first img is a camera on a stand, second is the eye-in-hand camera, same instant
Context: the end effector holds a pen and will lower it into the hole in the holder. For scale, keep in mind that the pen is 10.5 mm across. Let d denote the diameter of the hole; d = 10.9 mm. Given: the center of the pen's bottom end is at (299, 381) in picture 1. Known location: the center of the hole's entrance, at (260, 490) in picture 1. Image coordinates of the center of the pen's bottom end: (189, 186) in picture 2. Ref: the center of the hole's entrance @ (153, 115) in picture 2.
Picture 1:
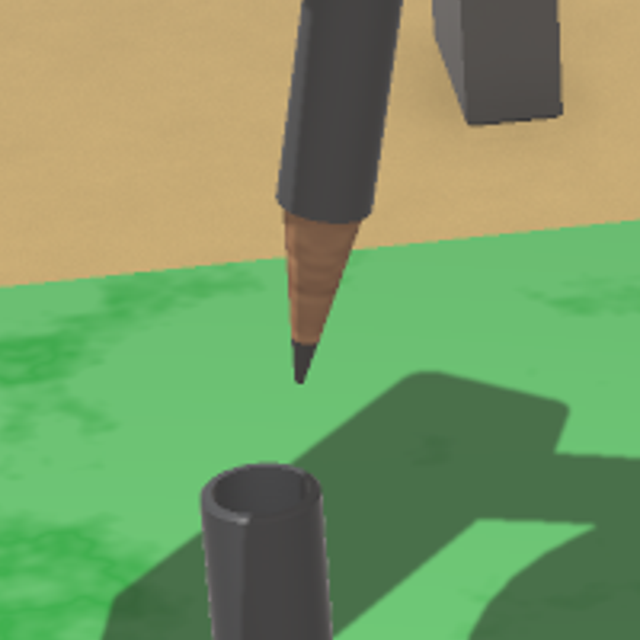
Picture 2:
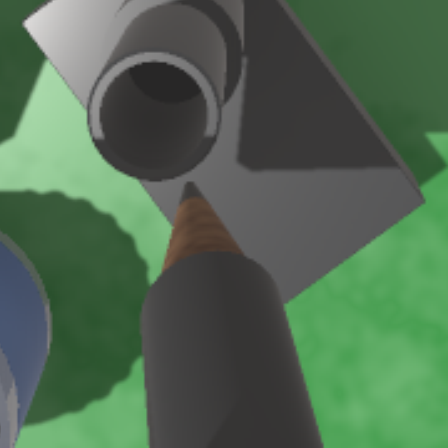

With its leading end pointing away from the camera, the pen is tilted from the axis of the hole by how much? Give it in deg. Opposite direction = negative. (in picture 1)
-1
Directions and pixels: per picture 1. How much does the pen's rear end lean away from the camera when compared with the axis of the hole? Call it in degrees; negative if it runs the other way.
1
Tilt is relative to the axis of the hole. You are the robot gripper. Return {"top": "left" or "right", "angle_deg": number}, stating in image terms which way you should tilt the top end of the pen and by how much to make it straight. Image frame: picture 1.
{"top": "left", "angle_deg": 11}
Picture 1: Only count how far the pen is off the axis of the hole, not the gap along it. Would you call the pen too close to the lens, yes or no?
No
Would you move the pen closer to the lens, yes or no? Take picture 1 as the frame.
Yes
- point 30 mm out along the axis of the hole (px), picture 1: (239, 244)
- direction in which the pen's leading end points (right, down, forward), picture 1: [-0.16, 0.86, 0.49]
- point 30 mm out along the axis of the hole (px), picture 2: (122, 213)
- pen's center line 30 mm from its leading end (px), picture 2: (224, 388)
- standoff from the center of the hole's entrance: 12 mm
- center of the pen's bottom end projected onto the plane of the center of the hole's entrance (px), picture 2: (195, 148)
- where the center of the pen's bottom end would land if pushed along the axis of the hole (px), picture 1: (307, 480)
